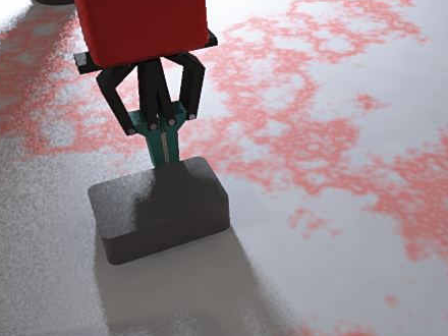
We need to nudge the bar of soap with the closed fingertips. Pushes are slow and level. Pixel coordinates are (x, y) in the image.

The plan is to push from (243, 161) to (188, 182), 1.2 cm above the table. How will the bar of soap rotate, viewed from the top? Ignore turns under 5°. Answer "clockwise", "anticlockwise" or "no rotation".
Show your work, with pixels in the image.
In the image, it goes mostly left.
The center of mass is at (159, 207).
The push's line passes above the center of mass.
Pushing left, above the center of mass, turns it counterclockwise.
Answer: anticlockwise
